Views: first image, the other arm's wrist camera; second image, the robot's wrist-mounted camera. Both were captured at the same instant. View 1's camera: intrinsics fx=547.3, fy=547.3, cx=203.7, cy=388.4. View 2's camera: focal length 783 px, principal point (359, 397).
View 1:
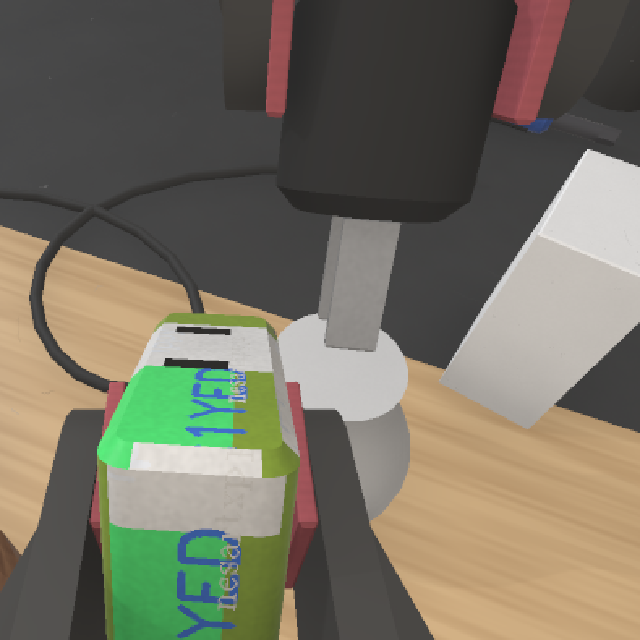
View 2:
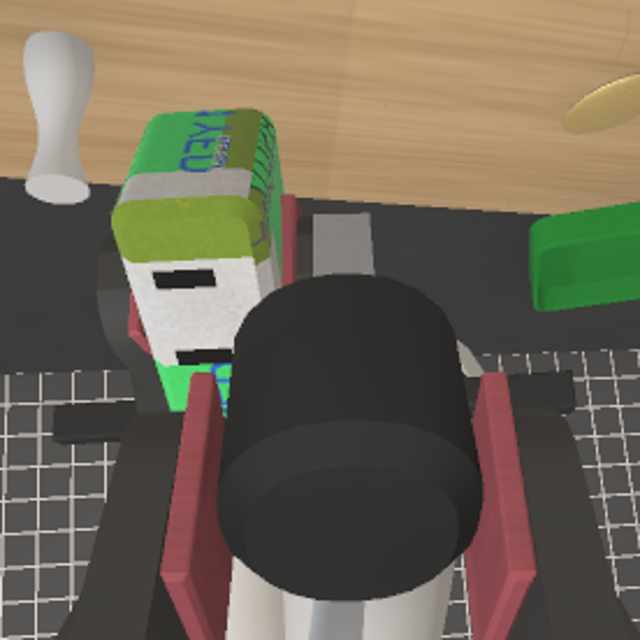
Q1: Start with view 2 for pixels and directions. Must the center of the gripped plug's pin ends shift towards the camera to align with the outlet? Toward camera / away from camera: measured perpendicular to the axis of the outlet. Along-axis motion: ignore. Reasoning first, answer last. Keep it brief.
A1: View 2: leading end at (341, 263), outlet at (195, 319)
View 1: leading end at (343, 333), outlet at (200, 345)
Let g be the gap along the axis, d the offset away from view 2's camera, and s the offset to the right in view 2
s ≈ 17.0 mm
In view 2 it looks -10.4 mm out along the axis: 0.65 g + 0.75 d - 0.1 s = -10.4
In view 1 it looks 2.3 mm out along the axis: 0.94 g - 0.32 d - 0.09 s = 2.3
Solving: g = 0.1 mm, d = -11.7 mm
Answer: no

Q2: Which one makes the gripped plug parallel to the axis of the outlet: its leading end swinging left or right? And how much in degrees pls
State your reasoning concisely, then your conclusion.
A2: Leading end at (341, 263)
30 mm back along its center line: (348, 455)
If it were straight, that would be at (339, 455)
The difference has a component of 8.6 px right
At about 10.71 px/mm, that's 8.6 / 10.71 = 0.8 mm
Its rear end leans asin(0.8 / 30) = 2° that way, so its leading end points left
Answer: 2° right
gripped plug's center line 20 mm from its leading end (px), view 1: (370, 178)
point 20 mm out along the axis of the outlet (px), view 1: (205, 177)
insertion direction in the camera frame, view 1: [-0.03, 0.91, 0.40]
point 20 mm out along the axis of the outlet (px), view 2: (169, 436)
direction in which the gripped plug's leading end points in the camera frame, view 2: [-0.04, -0.71, 0.70]
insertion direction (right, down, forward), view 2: [-0.01, -0.71, 0.71]
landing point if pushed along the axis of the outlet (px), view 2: (341, 262)
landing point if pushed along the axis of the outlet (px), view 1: (343, 335)

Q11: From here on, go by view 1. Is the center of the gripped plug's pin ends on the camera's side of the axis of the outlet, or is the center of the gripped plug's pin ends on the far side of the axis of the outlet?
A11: far side
